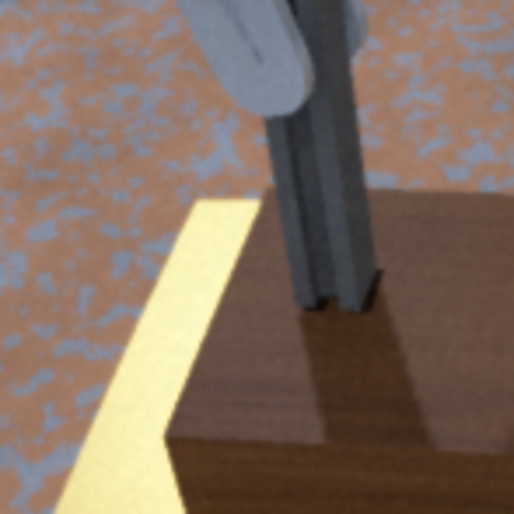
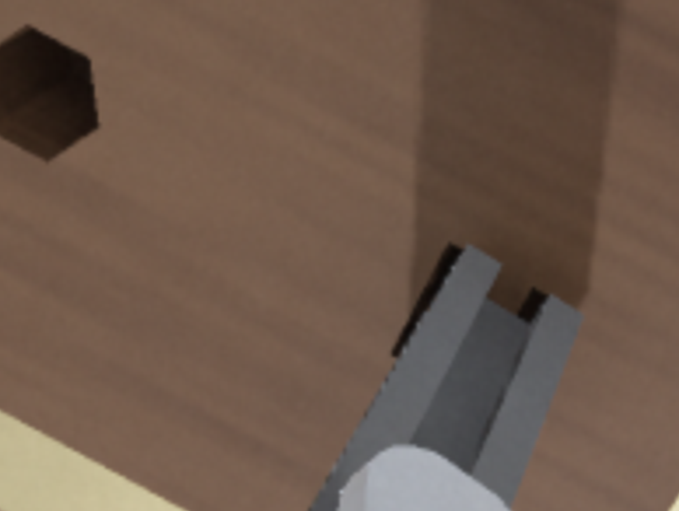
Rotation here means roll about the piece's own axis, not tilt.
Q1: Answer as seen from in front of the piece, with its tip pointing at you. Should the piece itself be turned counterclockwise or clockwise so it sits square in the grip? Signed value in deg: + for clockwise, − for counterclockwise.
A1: -15
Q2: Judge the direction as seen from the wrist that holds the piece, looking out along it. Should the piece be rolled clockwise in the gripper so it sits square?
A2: Yes
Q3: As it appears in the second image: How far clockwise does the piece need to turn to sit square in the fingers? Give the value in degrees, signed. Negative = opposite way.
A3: 15
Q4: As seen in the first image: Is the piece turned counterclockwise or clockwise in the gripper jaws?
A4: Counterclockwise
